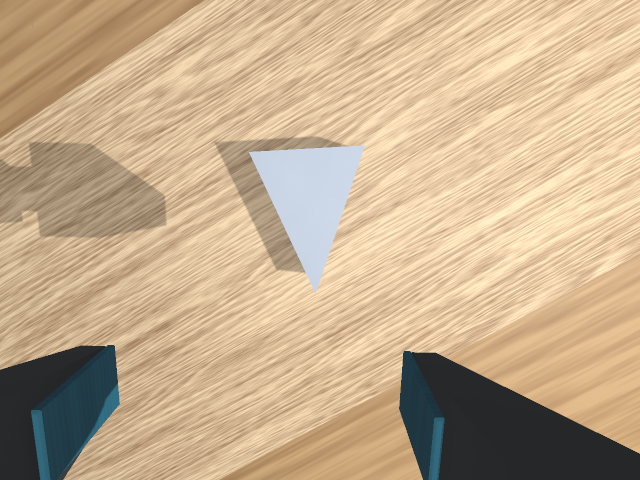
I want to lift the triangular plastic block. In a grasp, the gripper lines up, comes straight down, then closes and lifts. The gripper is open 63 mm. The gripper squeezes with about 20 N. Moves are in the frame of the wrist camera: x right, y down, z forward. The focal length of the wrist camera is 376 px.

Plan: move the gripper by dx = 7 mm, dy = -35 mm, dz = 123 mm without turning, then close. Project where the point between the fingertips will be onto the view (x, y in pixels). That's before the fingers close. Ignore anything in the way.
(308, 231)

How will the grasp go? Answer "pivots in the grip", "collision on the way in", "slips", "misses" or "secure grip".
secure grip

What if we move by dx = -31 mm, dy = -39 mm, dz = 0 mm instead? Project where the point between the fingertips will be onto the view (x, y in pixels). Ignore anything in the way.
(121, 200)

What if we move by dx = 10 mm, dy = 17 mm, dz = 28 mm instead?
(309, 401)
